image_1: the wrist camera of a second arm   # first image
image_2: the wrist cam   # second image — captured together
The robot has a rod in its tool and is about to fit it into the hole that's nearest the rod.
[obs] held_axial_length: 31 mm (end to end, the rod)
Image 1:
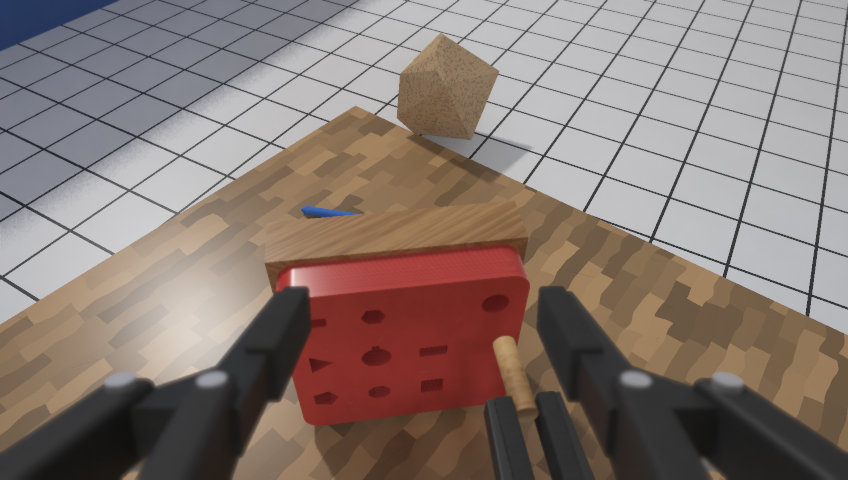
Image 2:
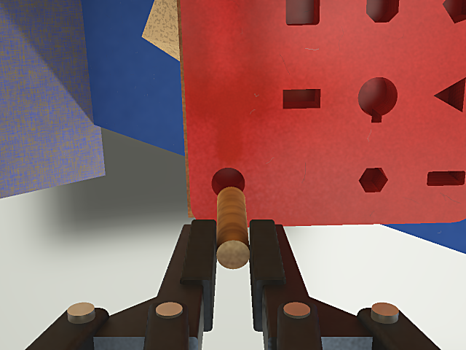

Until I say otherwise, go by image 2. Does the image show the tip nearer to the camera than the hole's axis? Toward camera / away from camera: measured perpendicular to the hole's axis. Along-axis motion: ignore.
yes

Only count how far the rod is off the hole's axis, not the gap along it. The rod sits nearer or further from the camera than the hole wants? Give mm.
Nearer, 1.0 mm.

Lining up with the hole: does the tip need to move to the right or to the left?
left

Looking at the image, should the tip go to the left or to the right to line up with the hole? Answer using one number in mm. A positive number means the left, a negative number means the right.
1.0

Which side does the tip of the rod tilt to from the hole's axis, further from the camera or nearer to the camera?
nearer

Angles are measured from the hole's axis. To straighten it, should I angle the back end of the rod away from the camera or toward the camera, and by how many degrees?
Toward the camera, 6 degrees

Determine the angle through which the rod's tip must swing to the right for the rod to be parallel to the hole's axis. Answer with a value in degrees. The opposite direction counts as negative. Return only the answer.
1
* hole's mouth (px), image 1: [495, 303]
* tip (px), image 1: [503, 343]
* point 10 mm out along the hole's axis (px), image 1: [501, 324]
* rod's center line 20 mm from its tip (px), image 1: [517, 387]
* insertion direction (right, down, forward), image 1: [-0.15, -0.70, 0.70]
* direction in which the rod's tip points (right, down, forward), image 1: [-0.13, -0.62, 0.77]
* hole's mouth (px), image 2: [228, 183]
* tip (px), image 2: [231, 199]
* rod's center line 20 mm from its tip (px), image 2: [232, 232]
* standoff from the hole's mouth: 18.1 mm
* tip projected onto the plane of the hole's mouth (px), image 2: [231, 180]
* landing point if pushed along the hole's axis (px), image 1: [492, 305]

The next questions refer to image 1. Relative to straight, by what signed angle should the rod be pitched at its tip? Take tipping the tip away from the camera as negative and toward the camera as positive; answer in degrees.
+6°

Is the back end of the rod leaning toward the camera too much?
Yes
